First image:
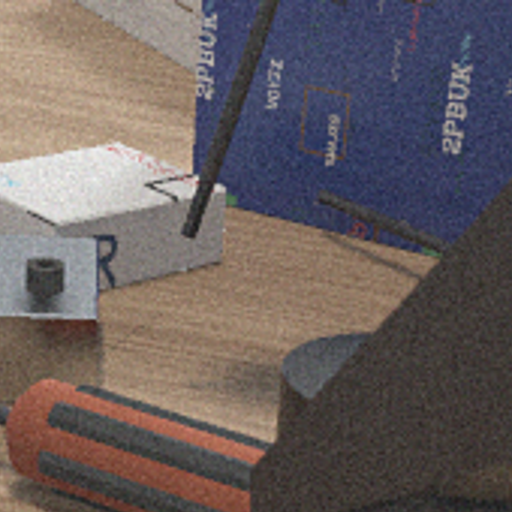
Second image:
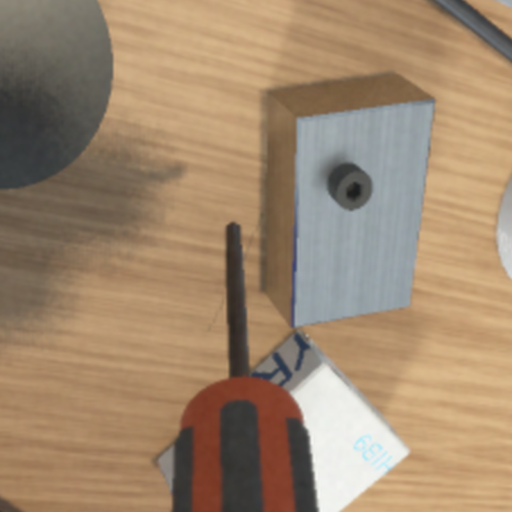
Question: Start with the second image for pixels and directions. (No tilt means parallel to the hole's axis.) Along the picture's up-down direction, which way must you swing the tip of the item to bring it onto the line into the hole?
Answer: Downward
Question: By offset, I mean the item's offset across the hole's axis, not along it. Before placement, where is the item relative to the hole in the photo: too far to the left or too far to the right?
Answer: It's too far to the left.
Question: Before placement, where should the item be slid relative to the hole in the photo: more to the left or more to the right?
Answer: It should be slid more to the right.
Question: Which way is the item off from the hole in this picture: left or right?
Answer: left
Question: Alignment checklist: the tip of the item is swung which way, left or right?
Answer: right
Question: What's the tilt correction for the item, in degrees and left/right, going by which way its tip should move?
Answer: 16° left
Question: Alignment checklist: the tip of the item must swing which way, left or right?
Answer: left
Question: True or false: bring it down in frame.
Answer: False
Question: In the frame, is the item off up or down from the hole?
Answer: down
